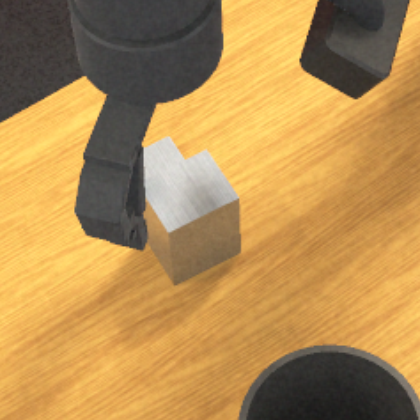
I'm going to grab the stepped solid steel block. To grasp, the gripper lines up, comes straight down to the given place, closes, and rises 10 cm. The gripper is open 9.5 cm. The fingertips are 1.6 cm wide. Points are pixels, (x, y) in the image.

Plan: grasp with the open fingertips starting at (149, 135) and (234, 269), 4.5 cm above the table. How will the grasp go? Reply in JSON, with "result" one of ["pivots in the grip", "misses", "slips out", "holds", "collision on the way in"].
{"result": "holds"}
